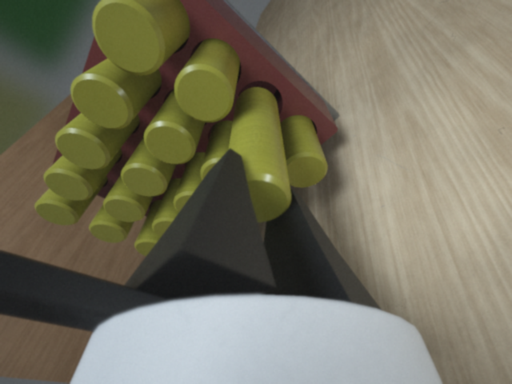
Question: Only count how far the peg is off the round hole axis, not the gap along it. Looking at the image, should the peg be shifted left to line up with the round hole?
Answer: No
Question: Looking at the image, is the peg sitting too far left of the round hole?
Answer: Yes
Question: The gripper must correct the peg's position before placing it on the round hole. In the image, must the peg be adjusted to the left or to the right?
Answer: To the right
